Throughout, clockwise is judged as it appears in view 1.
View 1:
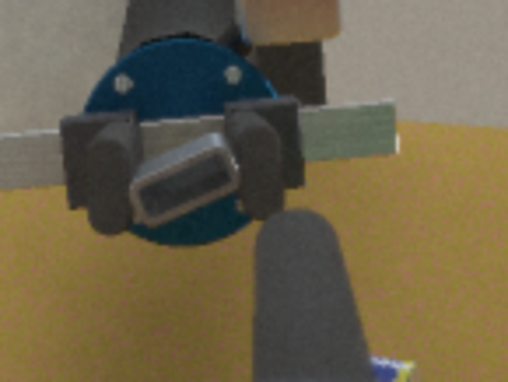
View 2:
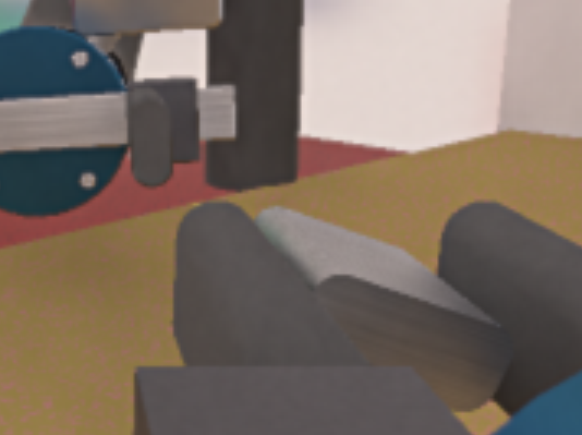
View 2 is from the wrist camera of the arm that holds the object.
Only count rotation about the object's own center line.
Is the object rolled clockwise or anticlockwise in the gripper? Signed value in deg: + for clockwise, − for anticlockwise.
-19
